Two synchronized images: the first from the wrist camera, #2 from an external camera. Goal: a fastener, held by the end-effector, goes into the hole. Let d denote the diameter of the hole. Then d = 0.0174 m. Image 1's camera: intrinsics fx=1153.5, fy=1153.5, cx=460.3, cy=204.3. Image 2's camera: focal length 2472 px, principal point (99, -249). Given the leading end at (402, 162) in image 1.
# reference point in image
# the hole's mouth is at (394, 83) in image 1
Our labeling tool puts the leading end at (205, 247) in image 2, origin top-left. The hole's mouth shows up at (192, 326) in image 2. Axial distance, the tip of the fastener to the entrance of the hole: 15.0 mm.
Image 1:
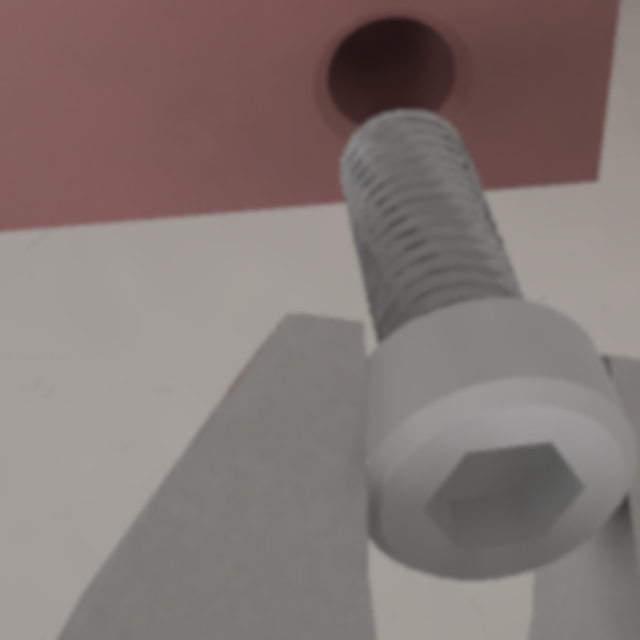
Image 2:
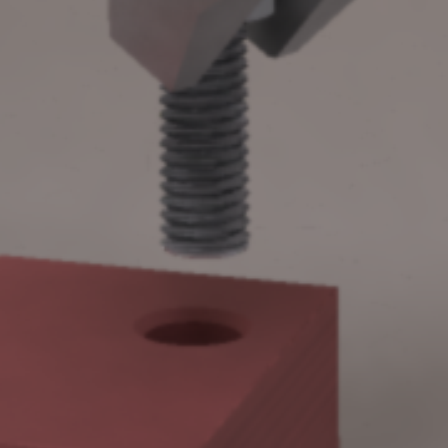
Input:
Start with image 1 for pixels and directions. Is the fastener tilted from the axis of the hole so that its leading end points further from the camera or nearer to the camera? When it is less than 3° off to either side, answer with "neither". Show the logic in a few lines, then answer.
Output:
Leading end at (402, 162)
50 mm back along its center line: (494, 464)
If it were straight, that would be at (494, 464)
The difference has a component of 0.0 px further from the camera
At about 7.61 px/mm, that's 0.0 / 7.61 = 0.0 mm
Its tail end leans asin(0.0 / 50) = 0° that way
=> neither

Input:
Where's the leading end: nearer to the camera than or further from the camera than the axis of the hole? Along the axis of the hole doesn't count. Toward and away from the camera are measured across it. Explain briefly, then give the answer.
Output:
Image 1: leading end at (402, 162), hole at (394, 83)
Image 2: leading end at (205, 247), hole at (192, 326)
Let g be the gap along the axis, d the offset away from image 1's camera, and s the offset to the right in image 1
s ≈ -2.0 mm
In image 1 it looks 9.5 mm out along the axis: 0.5 g + 0.87 d + 0.01 s = 9.5
In image 2 it looks 13.6 mm out along the axis: 0.95 g - 0.01 d + 0.31 s = 13.6
Solving: g = 15.0 mm, d = 2.3 mm
=> Further

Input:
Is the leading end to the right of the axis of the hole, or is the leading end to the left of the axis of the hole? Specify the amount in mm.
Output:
2.0 mm left
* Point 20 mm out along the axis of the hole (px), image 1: (420, 164)
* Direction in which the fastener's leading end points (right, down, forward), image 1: [-0.20, -0.56, 0.80]
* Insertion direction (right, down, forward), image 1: [-0.20, -0.56, 0.80]
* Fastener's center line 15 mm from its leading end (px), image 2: (204, 163)
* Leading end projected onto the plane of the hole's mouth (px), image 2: (205, 330)
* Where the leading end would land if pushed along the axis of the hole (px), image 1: (384, 102)
